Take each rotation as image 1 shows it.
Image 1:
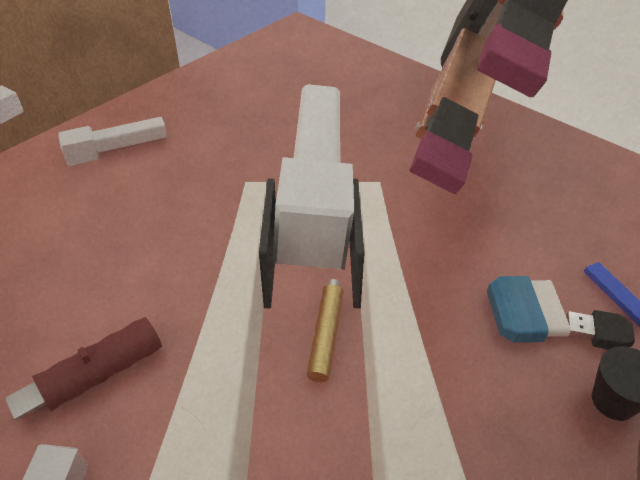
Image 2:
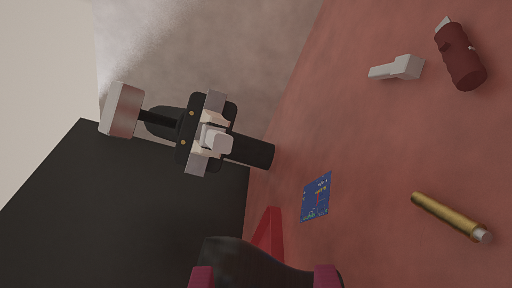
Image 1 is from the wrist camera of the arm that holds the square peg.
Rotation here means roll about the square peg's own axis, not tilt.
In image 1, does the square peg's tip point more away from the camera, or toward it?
Away
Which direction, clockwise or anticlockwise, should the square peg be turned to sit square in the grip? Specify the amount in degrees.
Anticlockwise, 5°
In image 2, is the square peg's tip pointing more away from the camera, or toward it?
Toward
